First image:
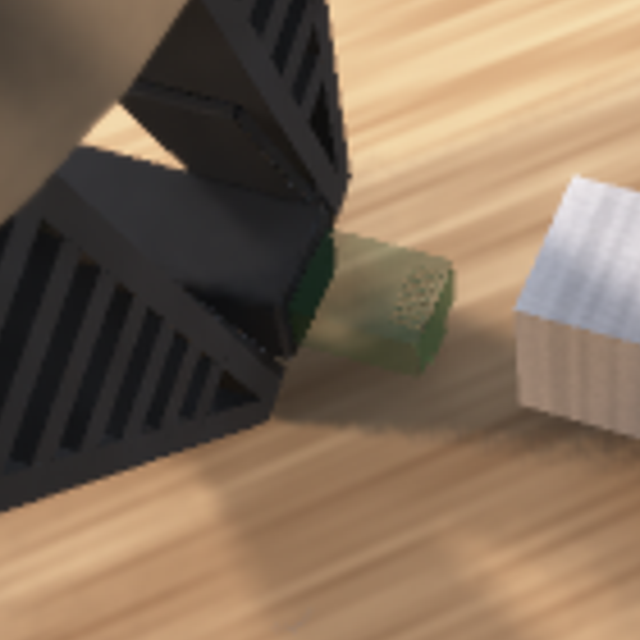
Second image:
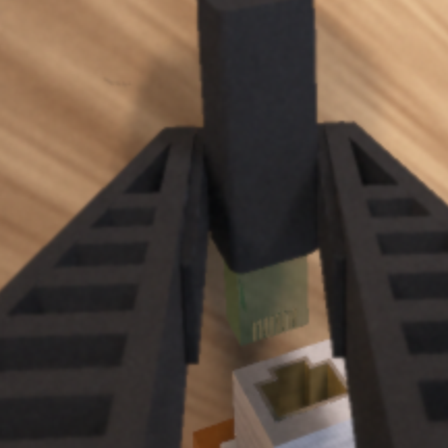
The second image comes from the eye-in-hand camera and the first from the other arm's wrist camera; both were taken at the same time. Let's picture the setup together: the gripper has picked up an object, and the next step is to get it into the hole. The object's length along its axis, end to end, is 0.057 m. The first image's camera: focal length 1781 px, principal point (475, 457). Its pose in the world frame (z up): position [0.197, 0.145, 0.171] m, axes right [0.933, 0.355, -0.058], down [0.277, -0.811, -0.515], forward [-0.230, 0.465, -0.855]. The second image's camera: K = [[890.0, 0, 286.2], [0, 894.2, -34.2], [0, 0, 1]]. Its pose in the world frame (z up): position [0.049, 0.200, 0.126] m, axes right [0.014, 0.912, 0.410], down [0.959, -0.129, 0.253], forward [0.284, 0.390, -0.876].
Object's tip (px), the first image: (437, 319)
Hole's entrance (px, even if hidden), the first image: (546, 291)
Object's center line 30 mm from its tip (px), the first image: (186, 251)
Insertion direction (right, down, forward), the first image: [0.93, 0.28, -0.23]
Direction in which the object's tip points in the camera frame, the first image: [0.94, 0.27, -0.20]
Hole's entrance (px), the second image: (303, 389)
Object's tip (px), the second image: (267, 323)
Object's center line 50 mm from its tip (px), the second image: (256, 35)
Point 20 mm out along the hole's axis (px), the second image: (302, 282)
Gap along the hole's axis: 11.1 mm
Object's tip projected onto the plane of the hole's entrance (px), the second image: (269, 380)
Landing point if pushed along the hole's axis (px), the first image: (533, 346)
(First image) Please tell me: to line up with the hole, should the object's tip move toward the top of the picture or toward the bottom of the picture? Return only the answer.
Up
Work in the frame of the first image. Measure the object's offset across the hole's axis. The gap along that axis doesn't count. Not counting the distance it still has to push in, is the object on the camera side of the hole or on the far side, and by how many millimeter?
On the far side, 1.1 mm.
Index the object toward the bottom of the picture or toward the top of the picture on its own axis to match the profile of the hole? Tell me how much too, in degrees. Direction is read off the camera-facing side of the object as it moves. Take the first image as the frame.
Up, 1°
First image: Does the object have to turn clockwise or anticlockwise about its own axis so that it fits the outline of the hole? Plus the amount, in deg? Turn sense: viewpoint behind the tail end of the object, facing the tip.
Anticlockwise, 1°
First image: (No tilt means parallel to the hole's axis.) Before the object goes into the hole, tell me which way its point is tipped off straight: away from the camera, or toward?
Away
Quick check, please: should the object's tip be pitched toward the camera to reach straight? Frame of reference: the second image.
Yes
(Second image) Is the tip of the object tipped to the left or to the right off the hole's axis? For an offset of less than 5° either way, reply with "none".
none
